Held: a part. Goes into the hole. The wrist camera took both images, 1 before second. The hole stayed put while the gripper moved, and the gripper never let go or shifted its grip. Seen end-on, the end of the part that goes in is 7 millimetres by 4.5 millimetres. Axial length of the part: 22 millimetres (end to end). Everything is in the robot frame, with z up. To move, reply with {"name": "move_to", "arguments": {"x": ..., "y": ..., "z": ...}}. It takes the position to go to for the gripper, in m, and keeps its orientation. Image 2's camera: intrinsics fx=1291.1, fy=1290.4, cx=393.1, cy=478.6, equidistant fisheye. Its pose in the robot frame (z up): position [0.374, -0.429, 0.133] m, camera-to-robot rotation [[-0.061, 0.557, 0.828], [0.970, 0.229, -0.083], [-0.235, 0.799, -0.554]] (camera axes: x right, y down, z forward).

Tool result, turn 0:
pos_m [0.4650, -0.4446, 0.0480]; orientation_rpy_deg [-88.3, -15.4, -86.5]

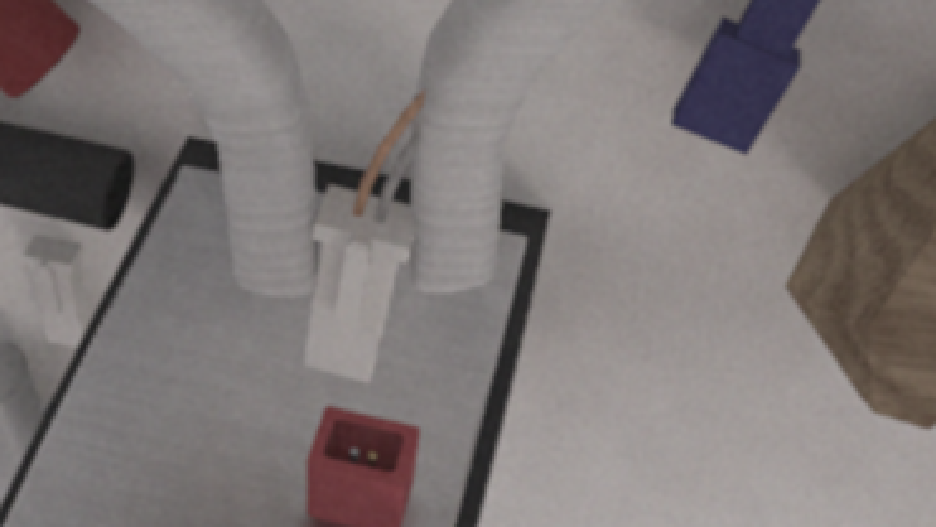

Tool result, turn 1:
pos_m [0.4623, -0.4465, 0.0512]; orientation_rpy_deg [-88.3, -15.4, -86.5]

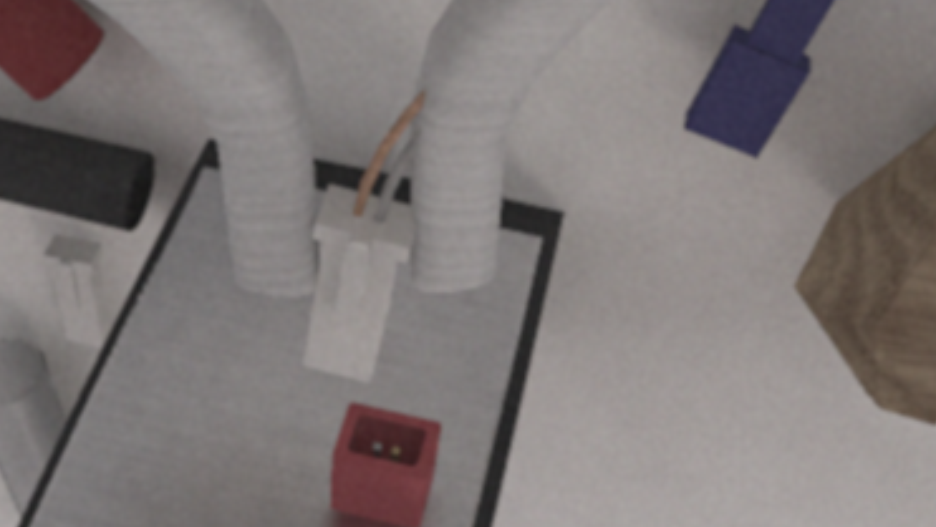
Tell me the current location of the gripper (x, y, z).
[0.4623, -0.4465, 0.0512]
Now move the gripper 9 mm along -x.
{"name": "move_to", "arguments": {"x": 0.4533, "y": -0.4465, "z": 0.0512}}
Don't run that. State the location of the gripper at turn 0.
[0.4650, -0.4446, 0.0480]
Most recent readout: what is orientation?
[-88.3, -15.4, -86.5]
